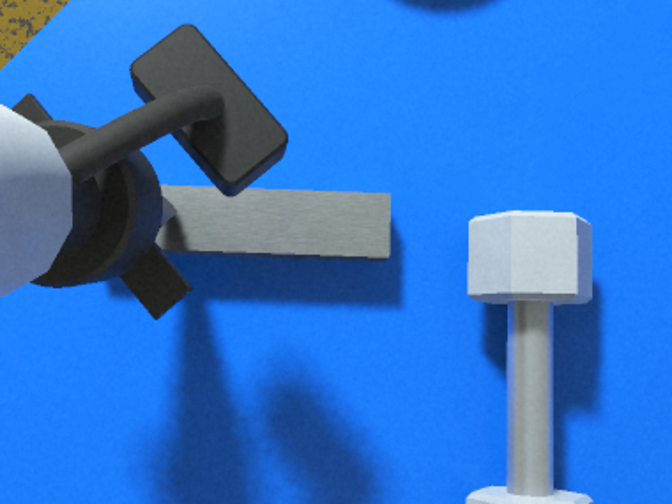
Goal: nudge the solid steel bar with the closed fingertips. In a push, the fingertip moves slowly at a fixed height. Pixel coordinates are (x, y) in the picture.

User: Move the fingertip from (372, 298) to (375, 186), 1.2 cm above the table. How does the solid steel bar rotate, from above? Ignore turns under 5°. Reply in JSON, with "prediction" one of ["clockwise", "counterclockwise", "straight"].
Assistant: {"prediction": "counterclockwise"}

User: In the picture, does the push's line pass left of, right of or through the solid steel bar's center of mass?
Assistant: Right of it

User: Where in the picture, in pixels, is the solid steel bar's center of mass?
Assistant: (241, 223)

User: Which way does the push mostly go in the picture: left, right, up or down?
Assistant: up
